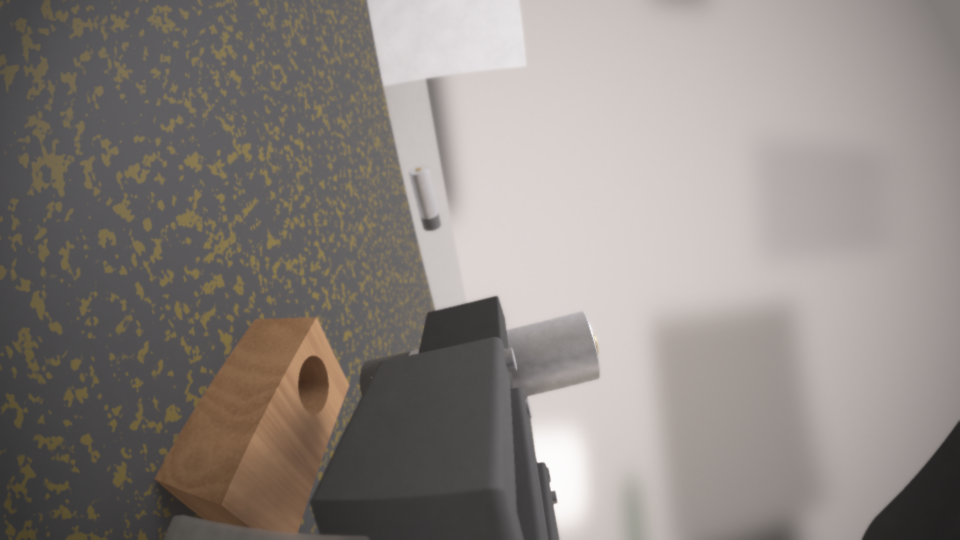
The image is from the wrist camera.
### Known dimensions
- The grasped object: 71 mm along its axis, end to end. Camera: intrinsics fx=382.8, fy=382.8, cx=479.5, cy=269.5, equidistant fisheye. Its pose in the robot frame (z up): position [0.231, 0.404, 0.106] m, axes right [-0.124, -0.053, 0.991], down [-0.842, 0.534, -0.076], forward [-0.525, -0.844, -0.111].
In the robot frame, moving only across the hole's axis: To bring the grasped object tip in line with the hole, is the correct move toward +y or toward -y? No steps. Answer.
-y
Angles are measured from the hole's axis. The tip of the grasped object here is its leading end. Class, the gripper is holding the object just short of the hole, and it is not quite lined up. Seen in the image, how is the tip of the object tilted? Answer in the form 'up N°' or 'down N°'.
down 9°
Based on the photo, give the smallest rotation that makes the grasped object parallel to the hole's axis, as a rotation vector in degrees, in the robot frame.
[-5, -9, 0]
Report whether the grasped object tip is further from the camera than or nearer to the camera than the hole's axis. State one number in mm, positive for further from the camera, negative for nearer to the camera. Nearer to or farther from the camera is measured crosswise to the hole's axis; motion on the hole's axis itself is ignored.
-3.7
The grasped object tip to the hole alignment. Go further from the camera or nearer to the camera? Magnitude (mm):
further, 3.7 mm
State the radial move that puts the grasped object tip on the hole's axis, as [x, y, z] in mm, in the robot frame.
[-1.9, -3.5, 0.0]
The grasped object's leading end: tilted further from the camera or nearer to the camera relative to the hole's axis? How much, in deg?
further, 3°
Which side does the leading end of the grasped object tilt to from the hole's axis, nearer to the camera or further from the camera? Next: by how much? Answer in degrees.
further, 3°
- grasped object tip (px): (374, 391)
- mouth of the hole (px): (314, 384)
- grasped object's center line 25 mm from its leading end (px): (446, 378)
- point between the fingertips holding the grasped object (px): (480, 353)
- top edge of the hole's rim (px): (314, 355)
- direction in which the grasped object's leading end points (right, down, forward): [-0.96, 0.25, 0.12]
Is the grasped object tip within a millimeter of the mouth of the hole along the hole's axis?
no
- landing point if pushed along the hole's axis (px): (308, 388)
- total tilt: 10°
